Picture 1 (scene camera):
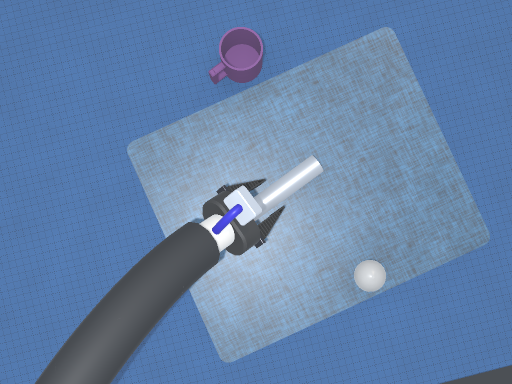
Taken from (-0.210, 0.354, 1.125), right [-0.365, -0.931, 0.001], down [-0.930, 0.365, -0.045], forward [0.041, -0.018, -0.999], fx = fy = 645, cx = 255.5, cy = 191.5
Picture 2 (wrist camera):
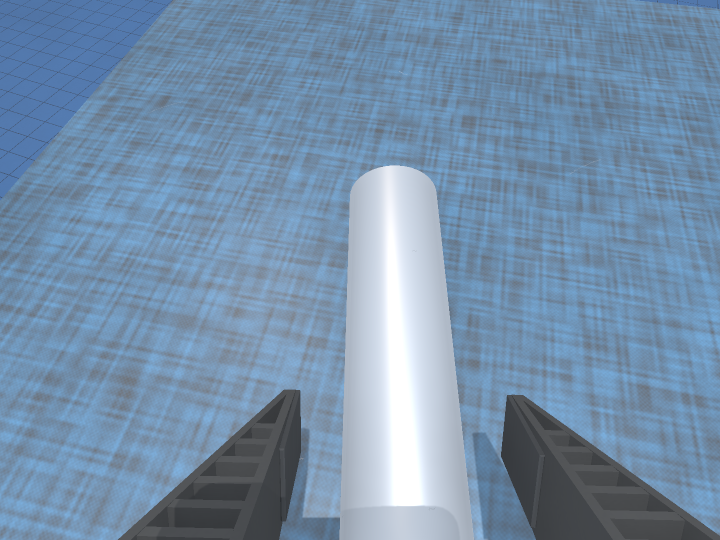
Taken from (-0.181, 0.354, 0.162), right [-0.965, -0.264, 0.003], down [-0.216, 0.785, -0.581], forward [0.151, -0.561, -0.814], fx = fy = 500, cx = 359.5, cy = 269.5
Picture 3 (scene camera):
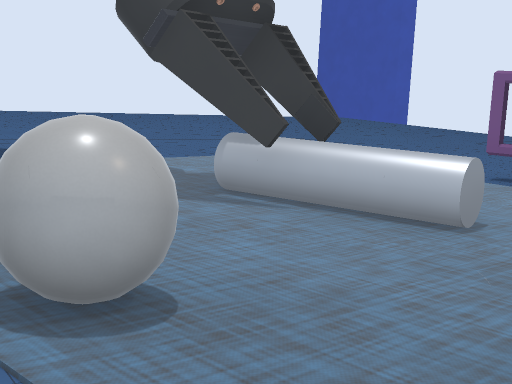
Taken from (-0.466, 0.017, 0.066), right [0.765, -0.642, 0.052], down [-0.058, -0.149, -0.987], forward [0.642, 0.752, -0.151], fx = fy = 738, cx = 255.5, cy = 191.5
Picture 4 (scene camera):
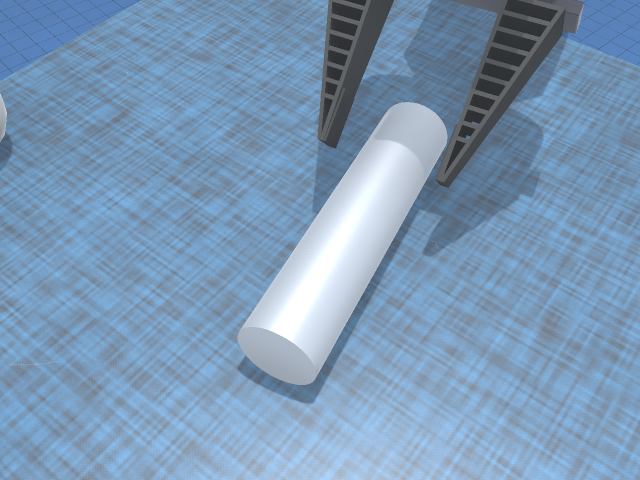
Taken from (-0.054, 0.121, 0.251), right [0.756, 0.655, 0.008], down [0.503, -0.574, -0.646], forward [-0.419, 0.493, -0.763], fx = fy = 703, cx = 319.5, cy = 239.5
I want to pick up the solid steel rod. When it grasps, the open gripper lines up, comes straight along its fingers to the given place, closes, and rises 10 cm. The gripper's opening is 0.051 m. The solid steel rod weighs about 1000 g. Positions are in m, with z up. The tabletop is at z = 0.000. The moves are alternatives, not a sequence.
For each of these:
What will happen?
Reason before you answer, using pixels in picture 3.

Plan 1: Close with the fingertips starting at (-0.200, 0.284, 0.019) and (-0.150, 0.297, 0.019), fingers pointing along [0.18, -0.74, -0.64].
Open fingertips: (312, 174) and (359, 167)
Their height above the table: 0.019 m
Way in: clear.
The fingers overlap it by 0.034 m from their tips.
Width at the pads: 0.033 m
Once gripped, the pads press on it head-on.
Weight: about 1000 g
Center of mass: (339, 175)
The pads can hold that.
Answer: It's held firmly, and lifts cleanly.

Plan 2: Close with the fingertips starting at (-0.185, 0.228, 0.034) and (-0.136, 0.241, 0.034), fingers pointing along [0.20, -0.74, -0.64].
Open fingertips: (422, 157) and (460, 151)
Their height above the table: 0.034 m
Way in: clear.
The fingers overlap it by 0.010 m from their tips.
They meet a corner or a slope.
That's too steep for friction to hold.
Answer: It slips out of the fingers as they lift.

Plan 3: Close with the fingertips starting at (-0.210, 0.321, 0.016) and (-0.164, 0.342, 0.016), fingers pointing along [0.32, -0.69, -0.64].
Open fingertips: (251, 172) and (287, 164)
Their height above the table: 0.016 m
Way in: clear.
The fingers overlap it by 0.033 m from their tips.
Width at the pads: 0.037 m
Once gripped, the pads press on it about 15° from head-on.
Weight: about 1000 g
Center of mass: (339, 175)
That's more twist than the pads can resist.
Answer: It swings in the fingers, since they grip too far from its center of mass.

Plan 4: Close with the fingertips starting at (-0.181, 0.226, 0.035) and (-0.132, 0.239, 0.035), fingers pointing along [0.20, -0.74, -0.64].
Open fingertips: (430, 154) and (468, 149)
Their height above the table: 0.035 m
Way in: clear.
The fingers overlap it by 0.008 m from their tips.
They meet a corner or a slope.
That's too steep for friction to hold.
Answer: It slips out of the fingers as they lift.

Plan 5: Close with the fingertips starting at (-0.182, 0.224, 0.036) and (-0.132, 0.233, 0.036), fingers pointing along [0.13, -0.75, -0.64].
Open fingertips: (433, 153) and (478, 149)
Their height above the table: 0.036 m
Way in: clear.
The fingers overlap it by 0.007 m from their tips.
They meet a corner or a slope.
That's too steep for friction to hold.
Answer: It slips out of the fingers as they lift.

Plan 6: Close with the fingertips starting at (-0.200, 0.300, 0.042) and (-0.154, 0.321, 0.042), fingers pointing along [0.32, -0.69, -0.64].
Open fingertips: (294, 127) and (326, 124)
Their height above the table: 0.042 m
Way in: clear.
Between the pads: nothing. They close 0.002 m to the side of it.
Answer: The fingers miss it, and close on air.

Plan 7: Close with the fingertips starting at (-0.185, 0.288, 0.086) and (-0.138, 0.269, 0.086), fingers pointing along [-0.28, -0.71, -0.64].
Open fingertips: (336, 43) and (423, 49)
Their height above the table: 0.086 m
Way in: clear.
Between the pads: nothing. They close 0.071 m short of it.
Answer: The fingers miss it, and close on air.

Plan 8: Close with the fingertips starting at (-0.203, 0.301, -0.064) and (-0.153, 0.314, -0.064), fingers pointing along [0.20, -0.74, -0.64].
Open fingertips: (277, 321) and (324, 301)
Their height above the table: -0.064 m
Way in: a finger hits the table at (214, 179).
Answer: A finger hits the table on the way in.
